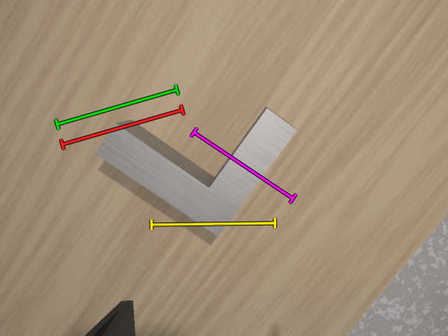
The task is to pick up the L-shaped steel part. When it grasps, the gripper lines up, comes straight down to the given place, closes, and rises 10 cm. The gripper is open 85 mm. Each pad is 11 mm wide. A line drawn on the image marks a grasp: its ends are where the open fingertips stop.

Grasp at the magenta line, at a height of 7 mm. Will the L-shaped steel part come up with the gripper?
Yes
